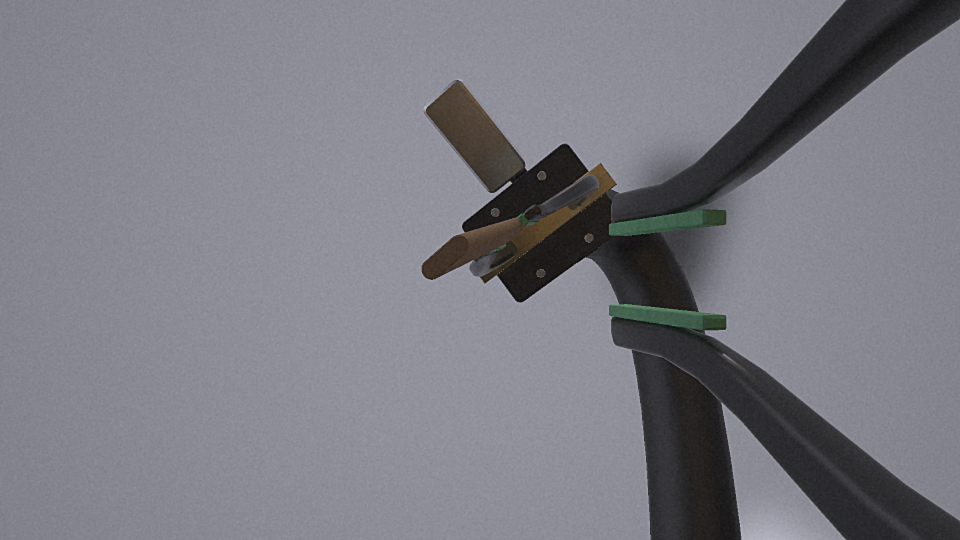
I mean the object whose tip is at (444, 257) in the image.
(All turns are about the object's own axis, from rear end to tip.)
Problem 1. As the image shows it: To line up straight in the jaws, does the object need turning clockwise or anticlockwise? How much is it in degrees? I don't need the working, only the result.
2 degrees clockwise

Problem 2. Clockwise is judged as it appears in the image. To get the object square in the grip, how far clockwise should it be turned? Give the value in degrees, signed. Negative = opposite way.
2

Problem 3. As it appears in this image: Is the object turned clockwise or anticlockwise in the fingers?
Anticlockwise
